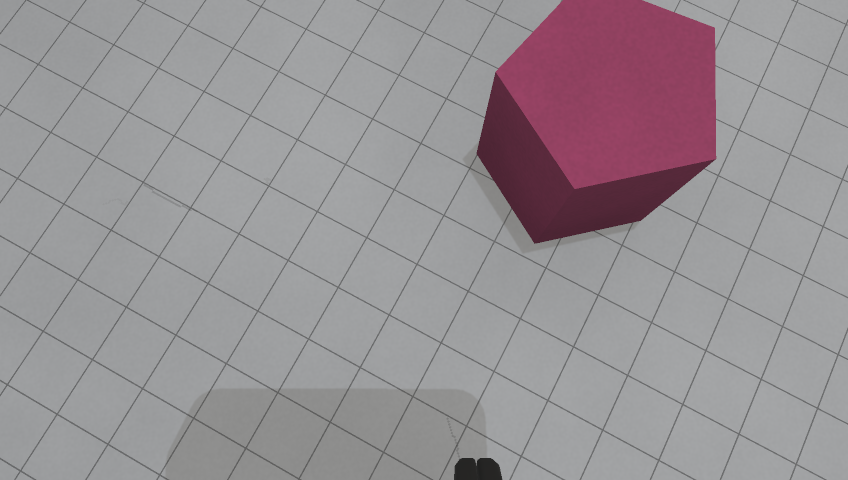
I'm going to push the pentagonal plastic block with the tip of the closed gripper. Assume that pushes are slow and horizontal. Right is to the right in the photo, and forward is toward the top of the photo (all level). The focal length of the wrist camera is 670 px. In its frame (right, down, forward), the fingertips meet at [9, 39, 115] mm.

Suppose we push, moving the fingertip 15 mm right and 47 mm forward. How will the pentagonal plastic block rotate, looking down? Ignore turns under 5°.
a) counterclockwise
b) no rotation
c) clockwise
b
